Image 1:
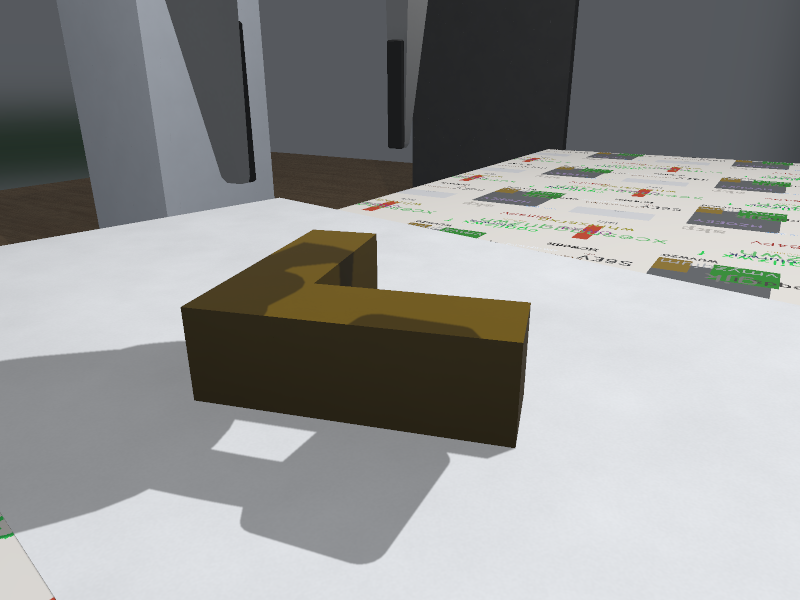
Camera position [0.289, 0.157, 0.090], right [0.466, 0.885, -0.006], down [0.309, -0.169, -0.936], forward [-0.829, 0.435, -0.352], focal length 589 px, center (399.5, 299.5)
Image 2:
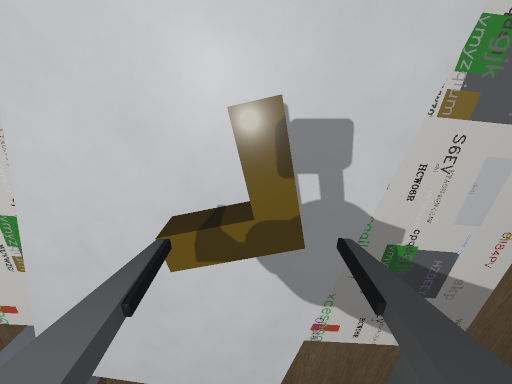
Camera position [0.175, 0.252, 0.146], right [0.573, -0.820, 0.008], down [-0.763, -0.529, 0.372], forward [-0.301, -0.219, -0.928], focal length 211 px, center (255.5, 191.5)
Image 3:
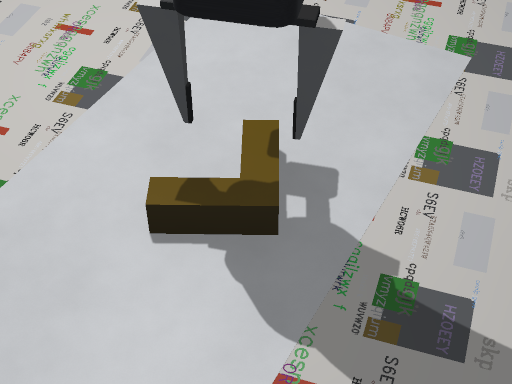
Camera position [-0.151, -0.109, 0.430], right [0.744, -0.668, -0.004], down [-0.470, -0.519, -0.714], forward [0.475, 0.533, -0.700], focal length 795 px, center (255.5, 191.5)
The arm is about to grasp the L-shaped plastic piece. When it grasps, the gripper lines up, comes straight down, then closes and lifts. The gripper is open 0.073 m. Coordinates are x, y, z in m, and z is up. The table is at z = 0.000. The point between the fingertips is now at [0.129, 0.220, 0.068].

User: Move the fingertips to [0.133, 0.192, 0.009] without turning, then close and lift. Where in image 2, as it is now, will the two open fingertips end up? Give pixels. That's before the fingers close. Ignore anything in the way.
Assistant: [239, 209] and [339, 209]

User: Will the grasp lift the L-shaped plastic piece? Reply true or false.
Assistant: false
